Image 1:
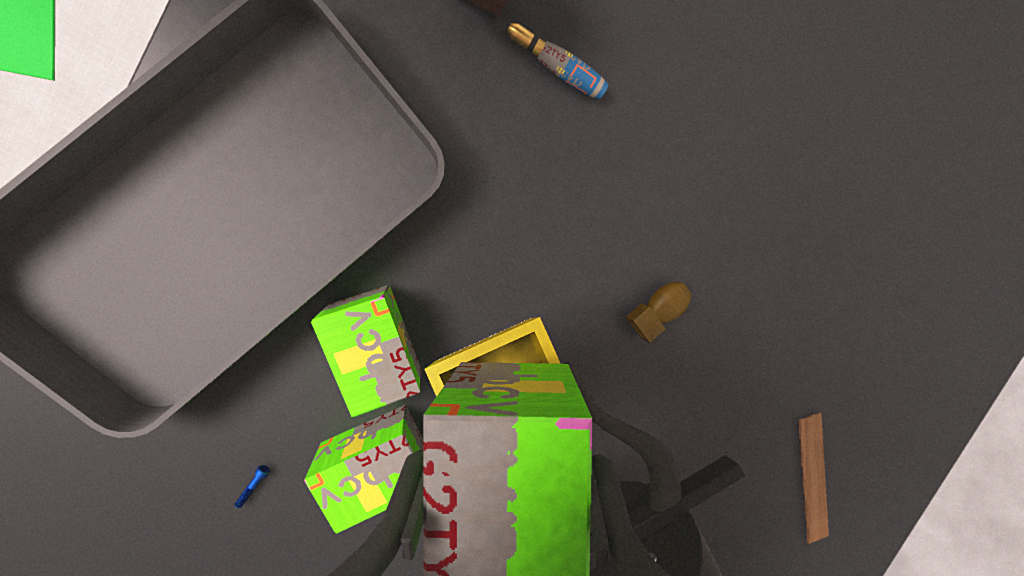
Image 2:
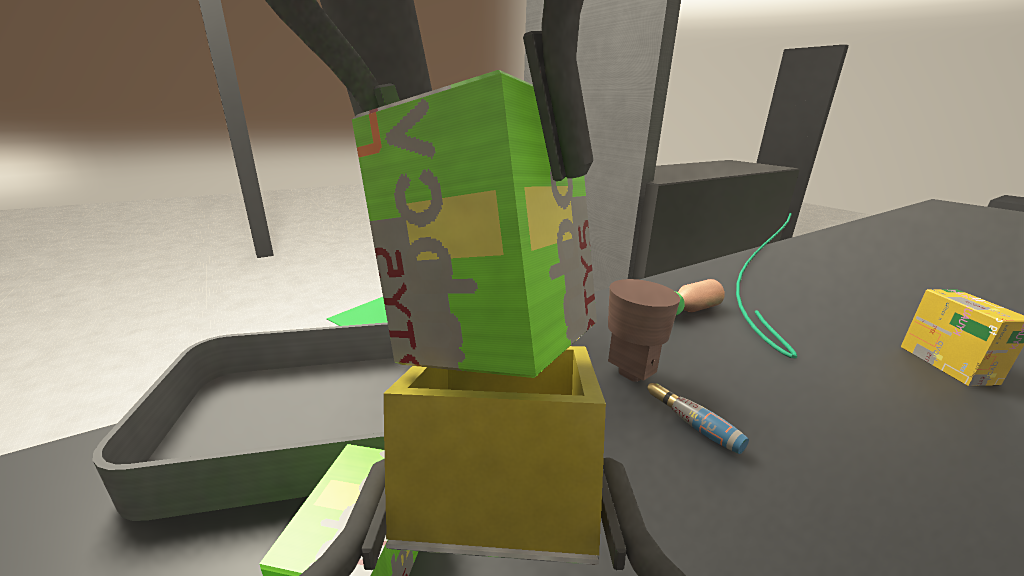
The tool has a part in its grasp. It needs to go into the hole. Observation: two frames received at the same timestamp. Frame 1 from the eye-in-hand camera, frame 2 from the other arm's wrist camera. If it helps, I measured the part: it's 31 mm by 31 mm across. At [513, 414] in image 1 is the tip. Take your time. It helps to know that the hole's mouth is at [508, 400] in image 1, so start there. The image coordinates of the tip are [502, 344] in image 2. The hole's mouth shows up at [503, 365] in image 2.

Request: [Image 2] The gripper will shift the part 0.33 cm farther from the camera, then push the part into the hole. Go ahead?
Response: No. Swing the part's back end 7.8° right and 3.5° farther from the camera, pivoting on its tip. Twist it 24.6° counterclockwise, as seen from its back end. Then make that move, and guide it straight in.
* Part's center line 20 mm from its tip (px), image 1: [511, 442]
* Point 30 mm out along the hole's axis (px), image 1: [514, 424]
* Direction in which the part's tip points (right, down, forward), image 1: [0.03, -0.04, 1.00]
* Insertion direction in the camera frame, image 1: [-0.06, 0.08, 1.00]
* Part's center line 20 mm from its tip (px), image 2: [490, 249]
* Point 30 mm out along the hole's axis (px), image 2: [505, 226]
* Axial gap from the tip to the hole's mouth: 0.56 cm
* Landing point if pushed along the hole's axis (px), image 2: [501, 370]
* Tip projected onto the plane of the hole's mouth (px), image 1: [512, 410]
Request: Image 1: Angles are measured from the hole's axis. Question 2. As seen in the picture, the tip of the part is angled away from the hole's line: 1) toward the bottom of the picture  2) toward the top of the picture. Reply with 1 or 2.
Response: 2
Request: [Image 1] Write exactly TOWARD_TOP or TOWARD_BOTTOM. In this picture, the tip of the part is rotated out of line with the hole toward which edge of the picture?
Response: TOWARD_TOP
